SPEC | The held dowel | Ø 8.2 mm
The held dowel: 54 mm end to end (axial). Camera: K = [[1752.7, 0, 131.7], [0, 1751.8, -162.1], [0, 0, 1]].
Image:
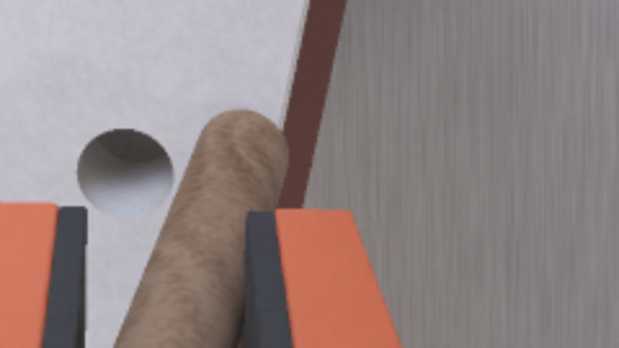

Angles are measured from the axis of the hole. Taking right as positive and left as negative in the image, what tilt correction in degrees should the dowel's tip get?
-6°
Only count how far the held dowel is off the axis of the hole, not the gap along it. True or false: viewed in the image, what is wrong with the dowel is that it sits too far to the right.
True
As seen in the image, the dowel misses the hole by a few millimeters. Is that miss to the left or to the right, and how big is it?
To the right, 10.1 mm
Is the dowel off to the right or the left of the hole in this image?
The right
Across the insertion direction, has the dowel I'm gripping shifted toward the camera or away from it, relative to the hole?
It has shifted toward the camera.
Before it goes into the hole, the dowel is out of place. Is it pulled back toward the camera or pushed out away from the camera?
Pulled back
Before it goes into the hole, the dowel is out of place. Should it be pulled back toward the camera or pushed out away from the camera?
Pushed out
